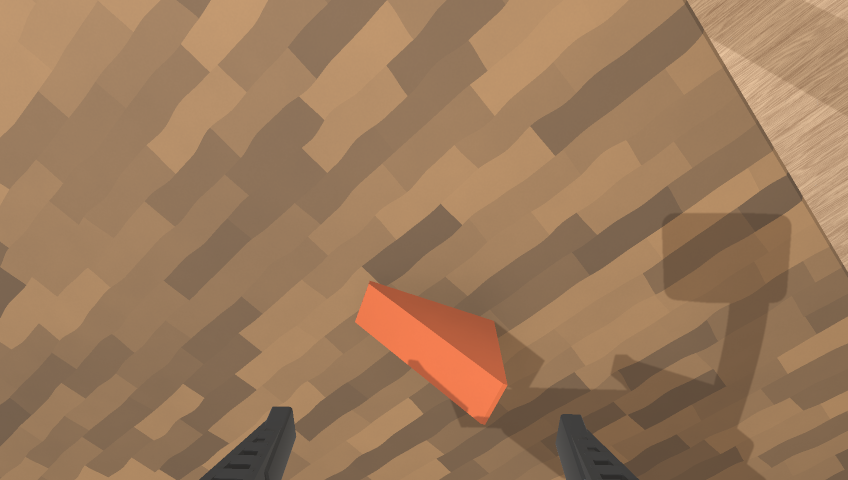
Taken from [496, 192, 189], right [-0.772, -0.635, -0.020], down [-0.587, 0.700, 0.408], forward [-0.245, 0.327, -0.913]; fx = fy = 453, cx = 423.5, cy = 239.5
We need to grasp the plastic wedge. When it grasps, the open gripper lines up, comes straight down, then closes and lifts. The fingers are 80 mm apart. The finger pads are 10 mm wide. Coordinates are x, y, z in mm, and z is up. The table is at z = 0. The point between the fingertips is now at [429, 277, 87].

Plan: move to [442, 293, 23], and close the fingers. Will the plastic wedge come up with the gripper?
No
